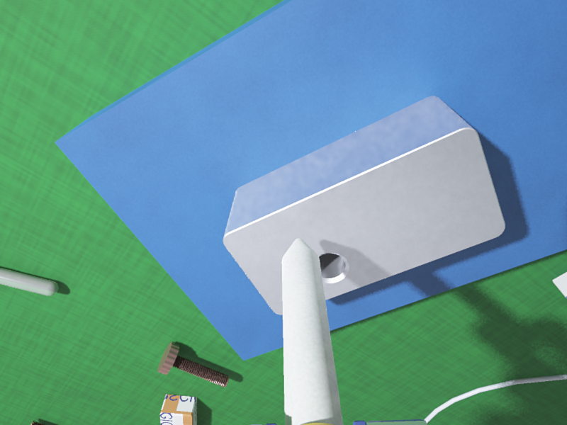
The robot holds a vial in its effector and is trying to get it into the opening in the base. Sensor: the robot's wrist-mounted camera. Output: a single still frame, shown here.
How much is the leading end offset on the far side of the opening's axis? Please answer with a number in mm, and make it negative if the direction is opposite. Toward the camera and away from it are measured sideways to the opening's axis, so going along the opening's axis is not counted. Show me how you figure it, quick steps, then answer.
Leading end at (299, 241), opening at (329, 268)
Gap along the axis ≈ 10.3 mm
Pushed straight in, it lands at (298, 223)
Its miss has a component of 46.2 px nearer to the camera
Scale that way ≈ 2.35 px/mm
Offset = 46.2 / 2.35 = 19.7 mm
Final answer: -19.7
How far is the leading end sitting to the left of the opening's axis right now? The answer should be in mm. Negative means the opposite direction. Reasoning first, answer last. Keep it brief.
Leading end at (299, 241), opening at (329, 268)
Gap along the axis ≈ 10.3 mm
Pushed straight in, it lands at (298, 223)
Its miss has a component of 27.5 px to the left
Scale that way ≈ 2.9 px/mm
Offset = 27.5 / 2.9 = 9.5 mm
Final answer: 9.5
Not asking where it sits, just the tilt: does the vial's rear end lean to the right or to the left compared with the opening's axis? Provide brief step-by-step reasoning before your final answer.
Leading end at (299, 241)
50 mm back along its center line: (310, 386)
If it were straight, that would be at (301, 382)
The difference has a component of 9.4 px to the right
At about 4.85 px/mm, that's 9.4 / 4.85 = 1.9 mm
Its rear end leans asin(1.9 / 50) = 2° that way, so its leading end points to the left
Final answer: Right
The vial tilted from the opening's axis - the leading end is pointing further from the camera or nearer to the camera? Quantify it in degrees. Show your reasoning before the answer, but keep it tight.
If it were straight, the vial would be seen about 35° from end-on
It's seen about 37° from end-on
Its rear end leans 37 - 35 = 2° further from the camera, so its leading end points nearer to the camera
Final answer: Nearer, 2°
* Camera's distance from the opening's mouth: 14.6 cm
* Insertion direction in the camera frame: [0.03, -0.52, 0.86]
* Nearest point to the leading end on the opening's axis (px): (331, 287)
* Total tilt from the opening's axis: 3°
